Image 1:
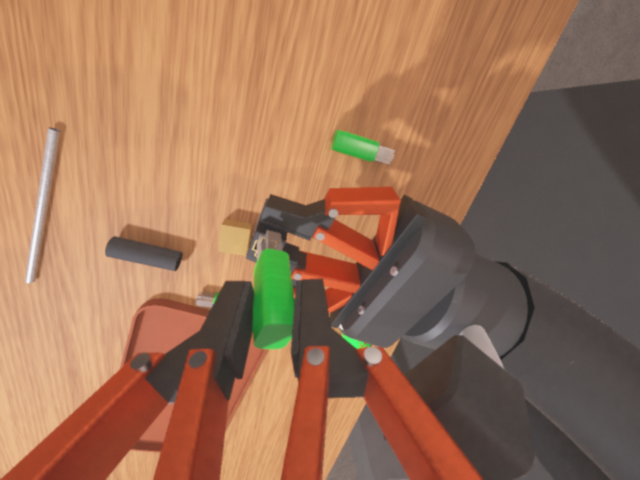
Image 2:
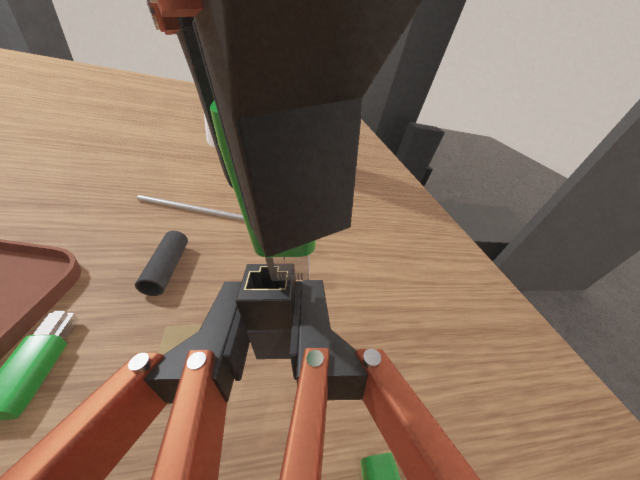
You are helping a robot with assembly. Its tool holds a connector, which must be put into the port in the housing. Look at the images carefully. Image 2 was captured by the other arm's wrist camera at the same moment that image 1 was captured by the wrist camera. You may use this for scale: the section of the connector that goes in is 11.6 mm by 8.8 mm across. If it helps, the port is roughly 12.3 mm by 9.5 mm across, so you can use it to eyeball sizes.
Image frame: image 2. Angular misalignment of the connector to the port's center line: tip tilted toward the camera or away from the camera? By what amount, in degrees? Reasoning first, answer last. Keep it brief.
Tip at [291, 271]
10 mm back along its center line: [288, 251]
If it were straight, that would be at [288, 247]
The difference has a component of 3.7 px toward the camera
At about 2.3 px/mm, that's 3.7 / 2.3 = 1.6 mm
Its rear end leans asin(1.6 / 10) = 9° that way, so its tip points away from the camera
Answer: Away, 9°
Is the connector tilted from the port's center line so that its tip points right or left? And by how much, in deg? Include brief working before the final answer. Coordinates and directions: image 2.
Tip at [291, 271]
10 mm back along its center line: [288, 251]
If it were straight, that would be at [288, 247]
The difference has a component of 1.5 px left
At about 3.52 px/mm, that's 1.5 / 3.52 = 0.4 mm
Its rear end leans asin(0.4 / 10) = 2° that way, so its tip points right
Answer: Right, 2°
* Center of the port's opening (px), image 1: [266, 249]
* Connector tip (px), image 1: [270, 240]
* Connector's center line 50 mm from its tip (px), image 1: [275, 337]
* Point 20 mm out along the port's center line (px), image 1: [259, 276]
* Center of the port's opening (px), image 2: [266, 280]
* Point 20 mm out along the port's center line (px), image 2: [256, 230]
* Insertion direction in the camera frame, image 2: [0.01, 0.78, 0.63]
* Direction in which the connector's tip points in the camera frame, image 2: [0.01, 0.66, 0.75]
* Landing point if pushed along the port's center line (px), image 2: [292, 279]
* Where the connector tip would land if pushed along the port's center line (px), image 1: [270, 236]
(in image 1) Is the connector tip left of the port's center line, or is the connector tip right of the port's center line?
Right
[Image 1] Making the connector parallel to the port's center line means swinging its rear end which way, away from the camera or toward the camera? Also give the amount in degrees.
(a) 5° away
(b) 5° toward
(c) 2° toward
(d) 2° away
c
